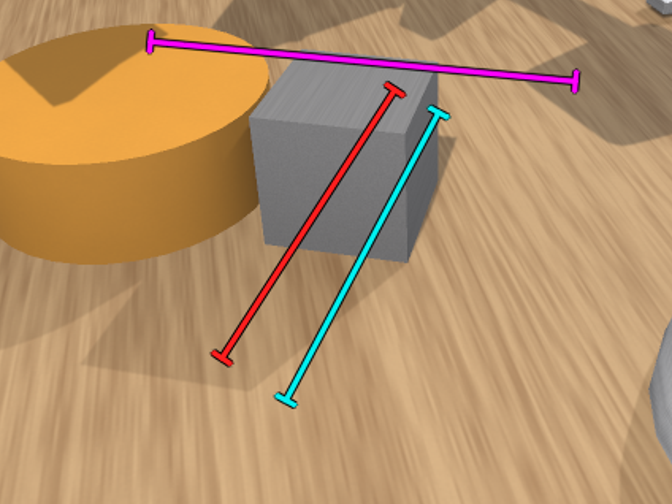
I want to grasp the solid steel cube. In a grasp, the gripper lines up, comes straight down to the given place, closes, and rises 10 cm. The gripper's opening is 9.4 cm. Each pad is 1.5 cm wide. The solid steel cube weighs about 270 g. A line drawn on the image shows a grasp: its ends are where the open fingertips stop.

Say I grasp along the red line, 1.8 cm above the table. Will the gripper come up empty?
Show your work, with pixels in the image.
Open fingertips: (221, 358) and (394, 89)
Way in: clear.
The fingers overlap it by 1.5 cm from their tips.
Width at the pads: 3.1 cm
Once gripped, the pads press on it head-on.
Weight: about 270 g
Center of mass: (352, 151), 0.1 cm horizontally from the middle of where it's gripped
The pads can hold that.
Answer: No.
